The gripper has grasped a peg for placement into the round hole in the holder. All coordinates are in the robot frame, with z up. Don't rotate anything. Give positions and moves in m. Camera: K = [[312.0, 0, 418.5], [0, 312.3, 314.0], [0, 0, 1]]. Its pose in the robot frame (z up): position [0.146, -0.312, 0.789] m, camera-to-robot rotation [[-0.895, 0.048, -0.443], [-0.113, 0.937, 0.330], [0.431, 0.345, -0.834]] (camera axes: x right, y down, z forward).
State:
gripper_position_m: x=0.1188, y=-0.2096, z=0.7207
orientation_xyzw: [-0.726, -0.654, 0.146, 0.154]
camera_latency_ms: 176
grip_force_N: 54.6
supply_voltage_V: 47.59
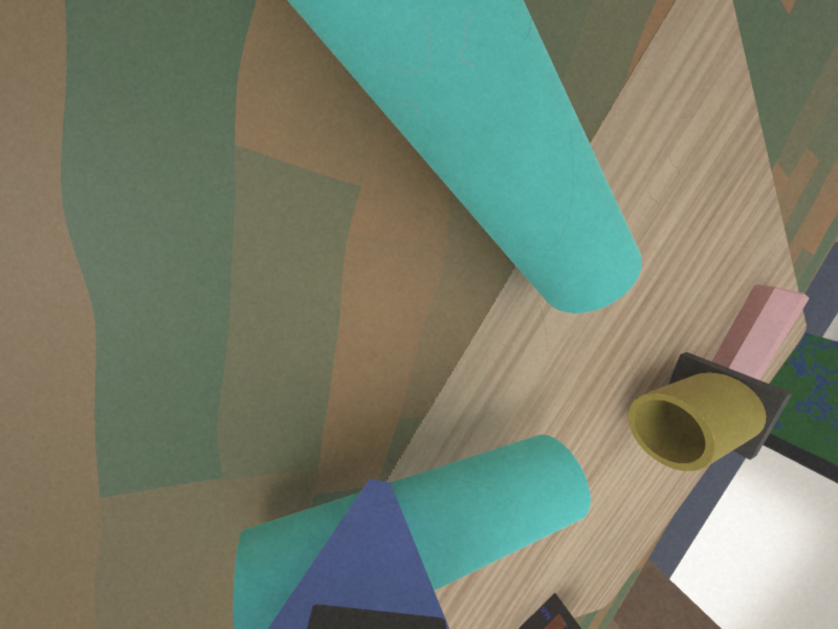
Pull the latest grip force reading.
54.6 N

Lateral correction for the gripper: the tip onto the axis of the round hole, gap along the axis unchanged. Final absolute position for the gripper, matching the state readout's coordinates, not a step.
x=0.1184, y=-0.2040, z=0.7207

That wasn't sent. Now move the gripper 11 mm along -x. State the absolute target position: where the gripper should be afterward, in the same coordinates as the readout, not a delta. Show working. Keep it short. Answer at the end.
Now at x=0.1188, y=-0.2096, z=0.7207
Move by x=-0.0110, y=0.0000, z=0.0000
x: 0.1188 - 0.0110 = 0.1078
y: -0.2096 + 0.0000 = -0.2096
z: 0.7207 + 0.0000 = 0.7207
Answer: x=0.1078, y=-0.2096, z=0.7207
